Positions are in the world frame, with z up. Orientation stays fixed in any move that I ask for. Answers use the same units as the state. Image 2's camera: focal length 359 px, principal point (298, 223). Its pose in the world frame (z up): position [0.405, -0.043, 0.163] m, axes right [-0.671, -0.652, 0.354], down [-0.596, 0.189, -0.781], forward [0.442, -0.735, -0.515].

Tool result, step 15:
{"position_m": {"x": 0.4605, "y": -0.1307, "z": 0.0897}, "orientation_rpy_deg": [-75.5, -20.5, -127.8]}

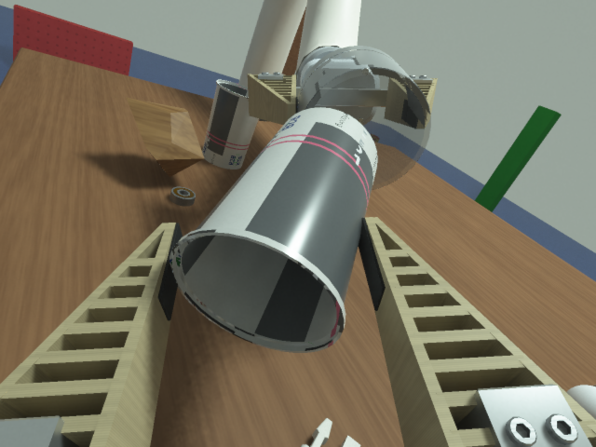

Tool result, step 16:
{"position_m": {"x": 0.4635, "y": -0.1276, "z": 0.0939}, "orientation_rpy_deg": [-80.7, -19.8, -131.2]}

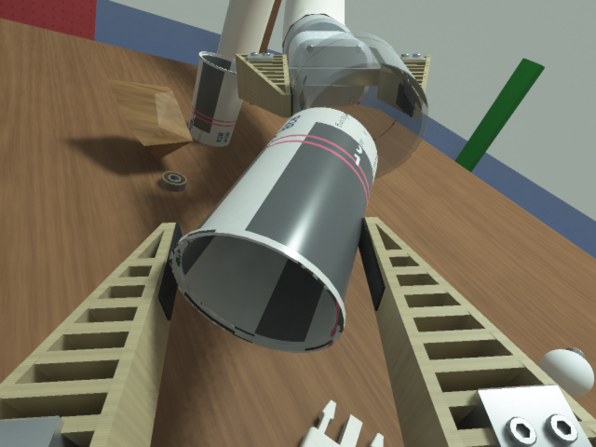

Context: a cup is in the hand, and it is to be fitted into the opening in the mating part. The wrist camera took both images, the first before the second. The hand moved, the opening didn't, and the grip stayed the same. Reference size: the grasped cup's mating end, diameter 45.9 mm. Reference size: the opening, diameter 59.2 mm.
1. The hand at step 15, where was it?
{"x": 0.4605, "y": -0.1307, "z": 0.0897}

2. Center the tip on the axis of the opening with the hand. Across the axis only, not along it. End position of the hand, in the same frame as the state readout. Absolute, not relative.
{"x": 0.4503, "y": -0.1428, "z": 0.1006}

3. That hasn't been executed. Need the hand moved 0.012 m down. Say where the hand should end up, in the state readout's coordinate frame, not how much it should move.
{"x": 0.4635, "y": -0.1276, "z": 0.0819}
